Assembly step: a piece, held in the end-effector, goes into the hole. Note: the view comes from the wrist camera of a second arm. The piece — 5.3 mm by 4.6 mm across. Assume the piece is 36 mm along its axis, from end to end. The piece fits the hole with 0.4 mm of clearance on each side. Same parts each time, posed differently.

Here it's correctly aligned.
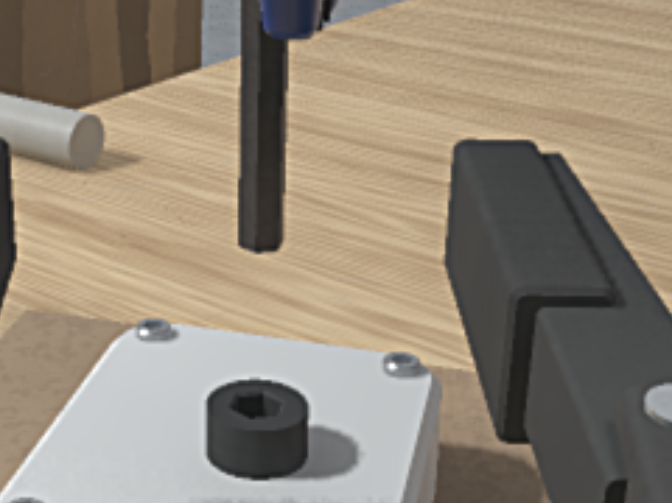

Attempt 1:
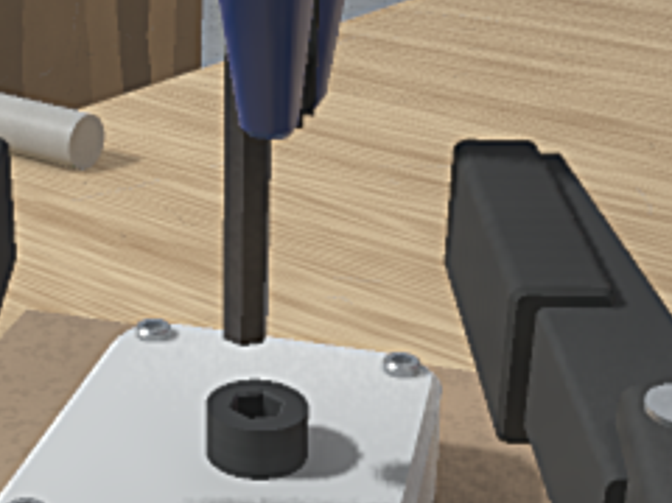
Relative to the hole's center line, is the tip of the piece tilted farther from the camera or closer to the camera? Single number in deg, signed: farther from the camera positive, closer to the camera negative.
0.0

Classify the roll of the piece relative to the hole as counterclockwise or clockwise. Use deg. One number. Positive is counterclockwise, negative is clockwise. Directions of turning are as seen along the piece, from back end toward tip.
4.4

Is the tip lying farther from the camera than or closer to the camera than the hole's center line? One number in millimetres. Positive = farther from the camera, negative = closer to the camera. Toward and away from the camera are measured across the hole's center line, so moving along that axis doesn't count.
-5

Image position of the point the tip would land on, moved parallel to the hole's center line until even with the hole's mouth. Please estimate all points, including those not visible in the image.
(243, 427)

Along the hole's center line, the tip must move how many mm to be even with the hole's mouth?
11 mm

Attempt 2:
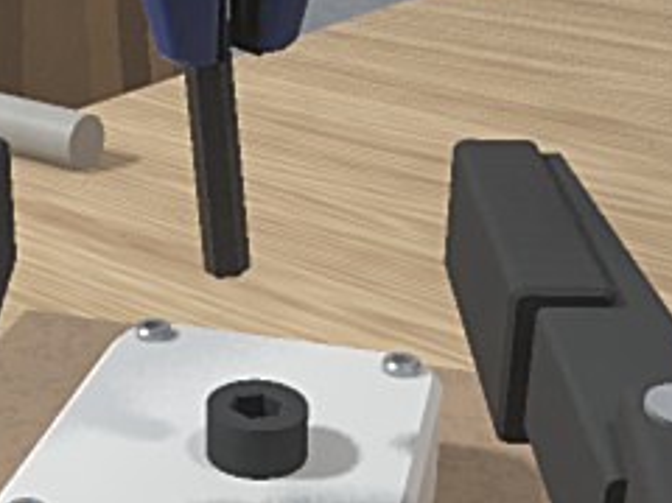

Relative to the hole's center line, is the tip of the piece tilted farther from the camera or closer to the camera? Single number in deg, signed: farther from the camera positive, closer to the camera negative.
-2.7

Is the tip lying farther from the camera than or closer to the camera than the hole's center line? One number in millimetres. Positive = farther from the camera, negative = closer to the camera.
1

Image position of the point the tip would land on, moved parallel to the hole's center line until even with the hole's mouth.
(226, 400)

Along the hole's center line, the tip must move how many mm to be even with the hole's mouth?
16 mm

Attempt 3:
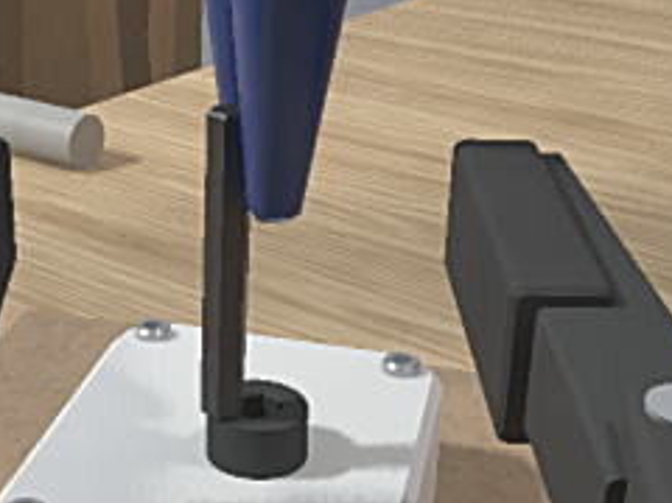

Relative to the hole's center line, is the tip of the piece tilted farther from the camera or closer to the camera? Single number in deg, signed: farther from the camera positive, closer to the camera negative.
-1.4

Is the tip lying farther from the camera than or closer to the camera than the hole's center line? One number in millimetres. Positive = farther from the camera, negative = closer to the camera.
-2

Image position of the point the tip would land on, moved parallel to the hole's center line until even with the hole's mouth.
(221, 411)

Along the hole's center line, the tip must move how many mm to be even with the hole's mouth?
0 mm

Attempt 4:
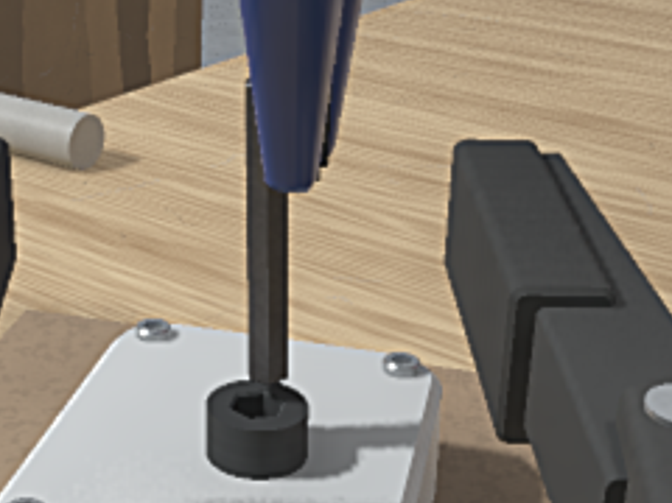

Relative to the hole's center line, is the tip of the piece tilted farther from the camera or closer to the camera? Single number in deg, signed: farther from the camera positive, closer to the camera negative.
-1.3

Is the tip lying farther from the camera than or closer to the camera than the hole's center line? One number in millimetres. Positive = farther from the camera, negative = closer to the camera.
3

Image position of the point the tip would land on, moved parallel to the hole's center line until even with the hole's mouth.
(267, 392)

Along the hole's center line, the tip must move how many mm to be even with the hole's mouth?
2 mm

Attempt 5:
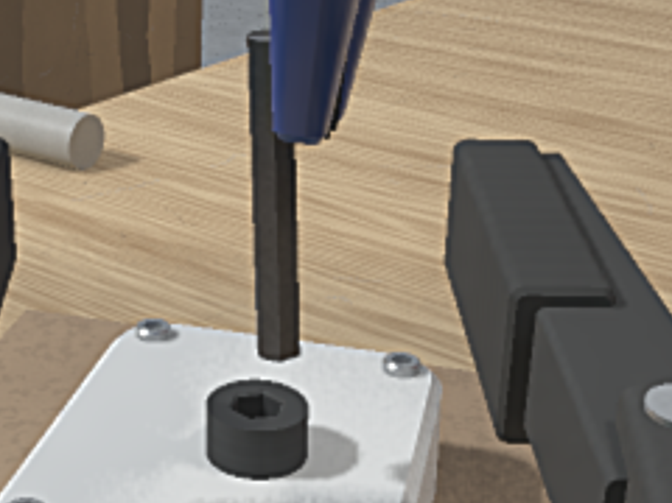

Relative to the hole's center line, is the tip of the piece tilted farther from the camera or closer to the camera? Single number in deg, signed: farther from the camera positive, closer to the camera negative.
-3.4

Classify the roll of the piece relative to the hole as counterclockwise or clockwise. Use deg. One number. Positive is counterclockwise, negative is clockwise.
17.4

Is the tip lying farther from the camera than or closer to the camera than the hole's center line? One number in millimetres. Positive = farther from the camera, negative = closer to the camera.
-5

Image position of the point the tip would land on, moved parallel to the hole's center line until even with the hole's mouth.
(276, 426)

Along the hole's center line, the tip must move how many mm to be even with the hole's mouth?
9 mm

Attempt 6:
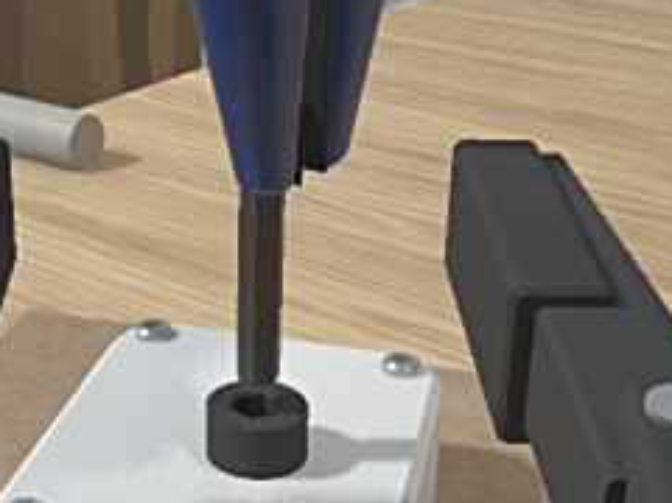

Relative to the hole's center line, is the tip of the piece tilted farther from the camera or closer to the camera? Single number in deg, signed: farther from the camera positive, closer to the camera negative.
-0.3

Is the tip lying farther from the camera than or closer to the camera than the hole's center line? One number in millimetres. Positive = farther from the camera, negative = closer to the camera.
0

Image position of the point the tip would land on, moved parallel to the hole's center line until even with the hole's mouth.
(257, 404)

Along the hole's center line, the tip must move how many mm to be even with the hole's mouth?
4 mm

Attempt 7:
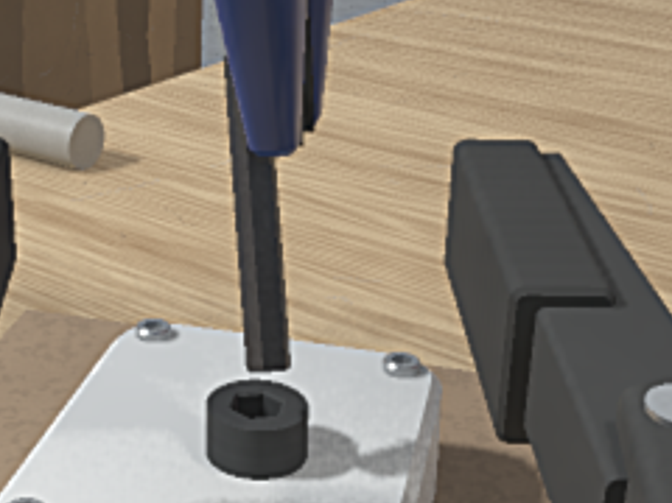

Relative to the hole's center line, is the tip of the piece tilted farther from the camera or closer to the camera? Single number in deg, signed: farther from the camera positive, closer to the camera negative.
-23.5

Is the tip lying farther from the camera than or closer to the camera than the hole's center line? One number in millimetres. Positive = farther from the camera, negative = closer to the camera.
-3

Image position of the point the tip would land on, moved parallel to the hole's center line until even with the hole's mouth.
(267, 419)

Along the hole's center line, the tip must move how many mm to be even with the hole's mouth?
6 mm
